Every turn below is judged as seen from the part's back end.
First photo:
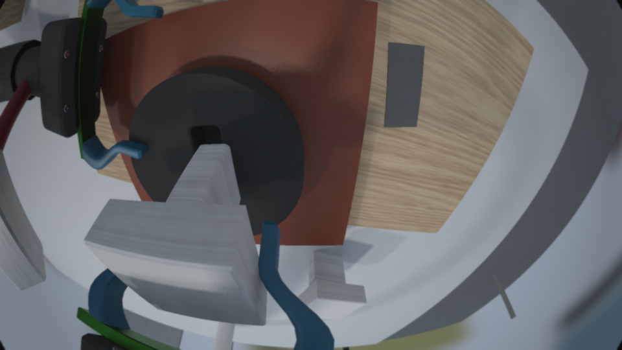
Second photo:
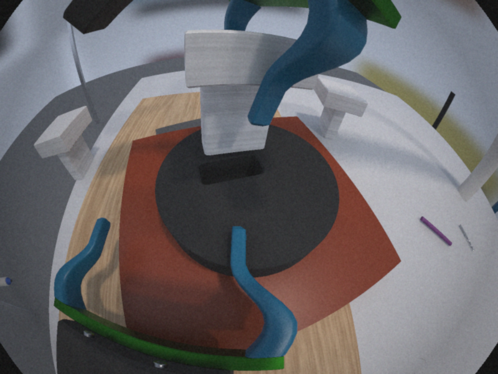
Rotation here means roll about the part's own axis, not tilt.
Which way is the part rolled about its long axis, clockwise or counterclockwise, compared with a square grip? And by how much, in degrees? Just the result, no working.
clockwise, 2°
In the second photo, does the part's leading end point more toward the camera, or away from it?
away
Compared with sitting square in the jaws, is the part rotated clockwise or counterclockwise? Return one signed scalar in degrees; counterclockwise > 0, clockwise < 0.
-2
